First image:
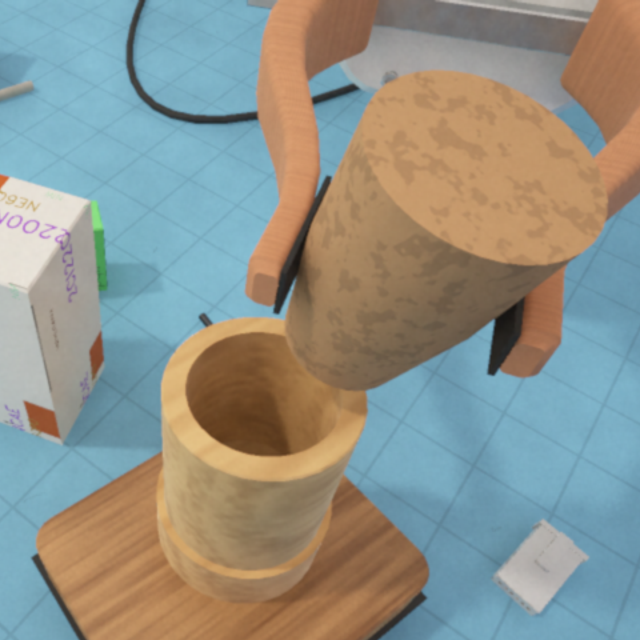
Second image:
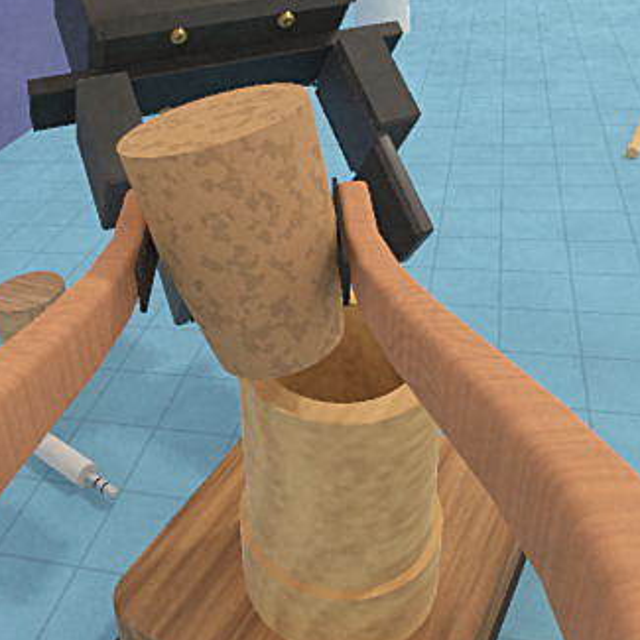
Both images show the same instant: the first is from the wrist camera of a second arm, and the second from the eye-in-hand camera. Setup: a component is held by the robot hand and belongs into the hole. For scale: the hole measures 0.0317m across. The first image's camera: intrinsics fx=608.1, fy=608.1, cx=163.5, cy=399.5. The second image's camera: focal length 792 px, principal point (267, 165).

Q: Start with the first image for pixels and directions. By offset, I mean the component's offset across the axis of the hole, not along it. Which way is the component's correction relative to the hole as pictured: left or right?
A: Left
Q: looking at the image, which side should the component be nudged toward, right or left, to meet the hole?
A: left
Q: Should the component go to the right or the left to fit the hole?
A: It should go to the left.
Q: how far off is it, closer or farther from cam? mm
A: farther, 9.3 mm
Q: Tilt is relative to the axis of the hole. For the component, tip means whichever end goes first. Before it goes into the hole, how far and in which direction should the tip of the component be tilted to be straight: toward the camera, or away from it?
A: 7.8° toward the camera
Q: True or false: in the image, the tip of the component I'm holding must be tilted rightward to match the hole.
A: True
